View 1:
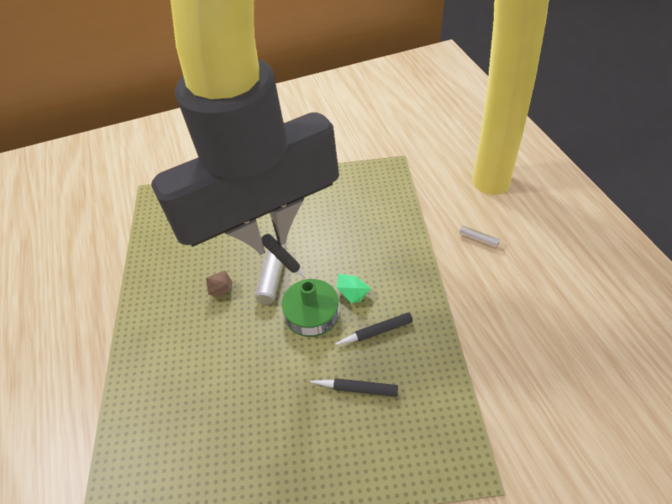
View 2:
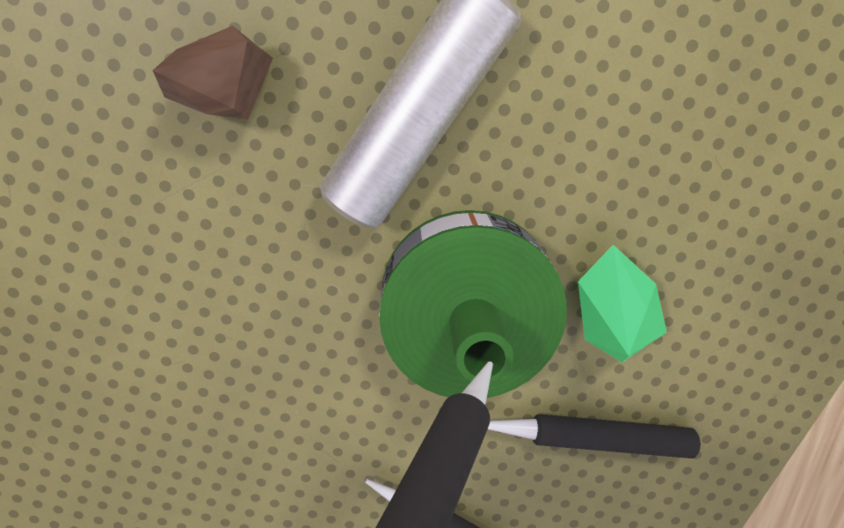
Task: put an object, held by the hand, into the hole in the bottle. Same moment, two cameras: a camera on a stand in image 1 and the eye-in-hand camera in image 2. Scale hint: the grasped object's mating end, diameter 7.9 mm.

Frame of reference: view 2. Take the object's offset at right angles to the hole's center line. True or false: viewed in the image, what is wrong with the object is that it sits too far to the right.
True
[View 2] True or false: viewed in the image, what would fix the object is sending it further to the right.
False
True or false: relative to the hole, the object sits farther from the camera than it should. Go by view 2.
False
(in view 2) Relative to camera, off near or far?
Near
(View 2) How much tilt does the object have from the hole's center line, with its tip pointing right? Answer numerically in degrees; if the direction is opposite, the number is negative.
20
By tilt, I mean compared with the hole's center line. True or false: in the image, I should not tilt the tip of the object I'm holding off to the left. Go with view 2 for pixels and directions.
False
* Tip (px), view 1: (304, 277)
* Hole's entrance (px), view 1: (307, 286)
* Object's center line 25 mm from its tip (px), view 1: (294, 267)
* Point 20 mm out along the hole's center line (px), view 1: (305, 275)
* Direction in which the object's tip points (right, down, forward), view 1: [0.35, 0.43, 0.83]
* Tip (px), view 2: (490, 364)
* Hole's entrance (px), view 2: (484, 359)
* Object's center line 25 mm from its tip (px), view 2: (465, 415)
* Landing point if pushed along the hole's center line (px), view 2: (484, 345)
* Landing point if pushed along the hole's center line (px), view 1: (305, 283)
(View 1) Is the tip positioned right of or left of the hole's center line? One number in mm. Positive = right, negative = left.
-1.6
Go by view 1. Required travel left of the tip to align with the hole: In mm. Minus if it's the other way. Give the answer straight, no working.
-1.6
